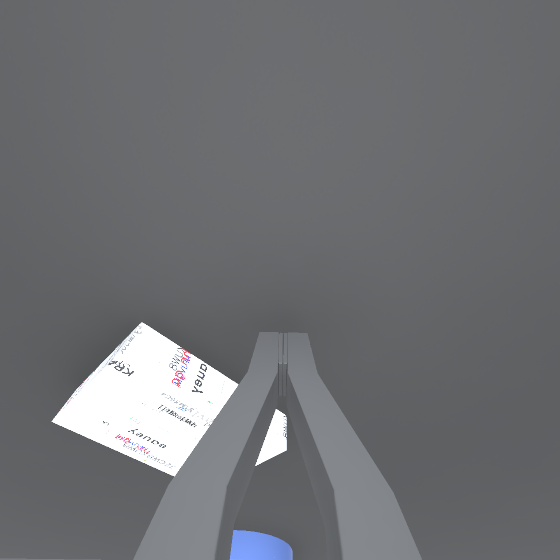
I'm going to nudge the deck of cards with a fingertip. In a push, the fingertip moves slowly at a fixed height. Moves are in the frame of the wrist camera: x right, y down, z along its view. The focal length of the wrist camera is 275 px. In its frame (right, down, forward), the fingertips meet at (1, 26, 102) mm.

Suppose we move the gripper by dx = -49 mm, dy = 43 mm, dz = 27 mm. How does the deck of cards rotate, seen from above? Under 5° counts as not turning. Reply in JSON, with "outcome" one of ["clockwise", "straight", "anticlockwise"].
{"outcome": "straight"}

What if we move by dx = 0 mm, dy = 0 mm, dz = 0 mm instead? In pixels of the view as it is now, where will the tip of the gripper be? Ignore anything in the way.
(283, 350)
